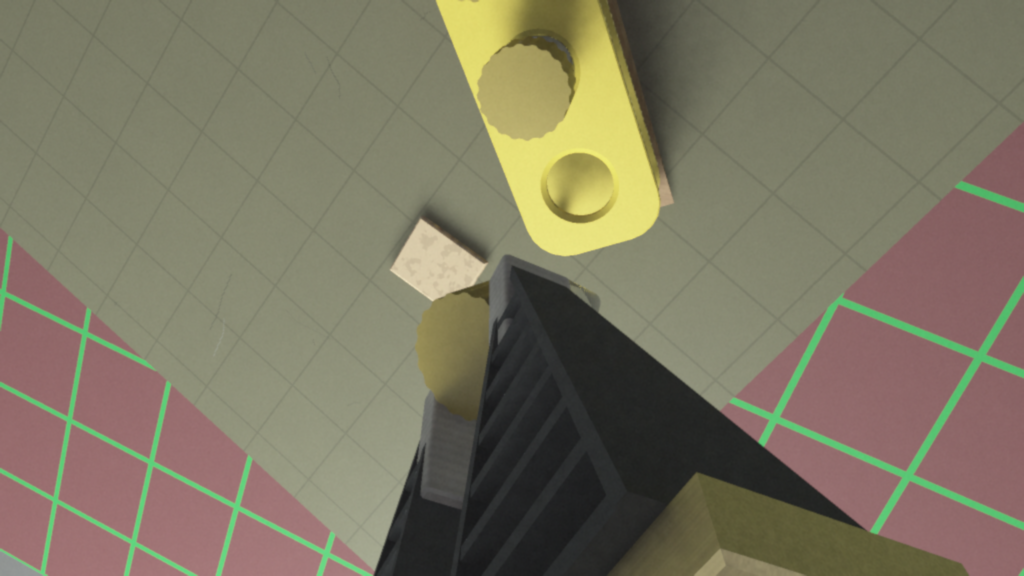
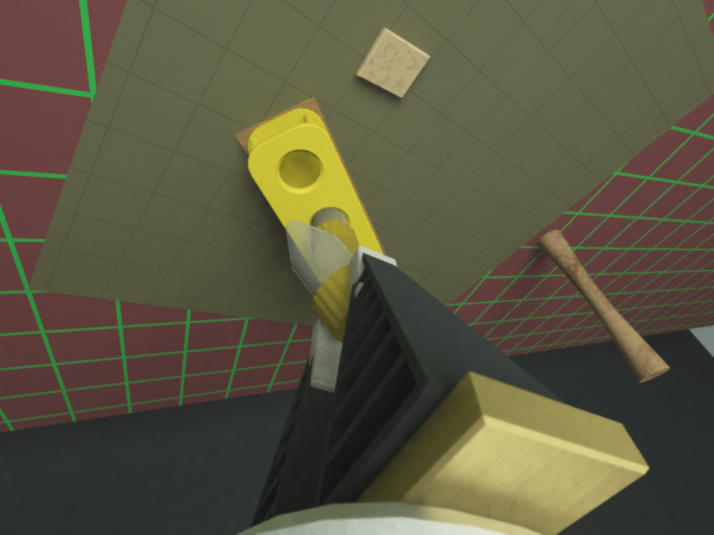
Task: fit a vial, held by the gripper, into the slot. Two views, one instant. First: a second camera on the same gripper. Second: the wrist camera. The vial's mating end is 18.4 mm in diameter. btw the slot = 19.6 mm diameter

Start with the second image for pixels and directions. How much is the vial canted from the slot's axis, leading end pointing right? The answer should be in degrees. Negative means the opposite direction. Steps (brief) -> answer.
Leading end at (291, 224)
30 mm back along its center line: (337, 280)
If it were straight, that would be at (299, 277)
The difference has a component of 37.2 px right
At about 3.23 px/mm, that's 37.2 / 3.23 = 11.5 mm
Its rear end leans asin(11.5 / 30) = 23° that way, so its leading end points left
Answer: -23
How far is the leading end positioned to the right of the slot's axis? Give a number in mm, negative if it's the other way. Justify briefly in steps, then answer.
Leading end at (291, 224), slot at (300, 172)
Gap along the axis ≈ 56.3 mm
Pushed straight in, it lands at (281, 160)
Its miss has a component of 16.3 px left
Scale that way ≈ 2.15 px/mm
Offset = 16.3 / 2.15 = 7.6 mm
Answer: -7.6
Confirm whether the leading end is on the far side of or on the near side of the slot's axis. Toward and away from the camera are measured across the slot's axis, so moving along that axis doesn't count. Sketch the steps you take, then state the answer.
The second image: leading end at (291, 224), slot at (300, 172)
The first image: leading end at (591, 301), slot at (579, 186)
Let g be the gap along the axis, d the offset away from the second image's camera, and s the offset to the right in the second image
s ≈ -7.6 mm
In the second image it looks 17.2 mm out along the axis: 0.43 g + 0.9 d + 0.04 s = 17.2
In the first image it looks 23.8 mm out along the axis: 0.34 g - 0.9 d + 0.26 s = 23.8
Solving: g = 56.2 mm, d = -7.4 mm
Answer: Near side
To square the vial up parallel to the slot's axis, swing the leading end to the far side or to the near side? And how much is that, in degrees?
Far side, 15°
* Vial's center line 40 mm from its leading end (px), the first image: (487, 348)
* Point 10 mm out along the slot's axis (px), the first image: (576, 198)
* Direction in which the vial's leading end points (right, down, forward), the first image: [0.55, -0.19, 0.81]
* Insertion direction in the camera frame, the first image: [0.17, -0.45, 0.87]
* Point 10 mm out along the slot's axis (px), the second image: (302, 181)
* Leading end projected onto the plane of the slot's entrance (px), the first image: (606, 210)
